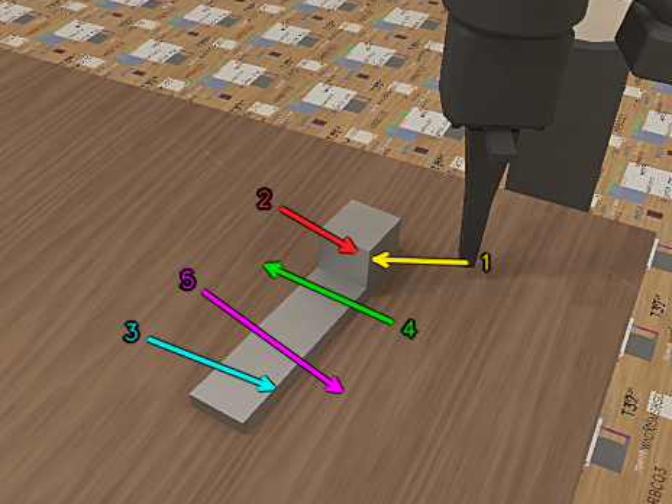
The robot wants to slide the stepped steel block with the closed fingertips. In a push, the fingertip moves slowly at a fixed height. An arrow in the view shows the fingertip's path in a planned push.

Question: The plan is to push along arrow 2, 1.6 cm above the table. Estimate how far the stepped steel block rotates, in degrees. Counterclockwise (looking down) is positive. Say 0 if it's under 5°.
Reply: -13
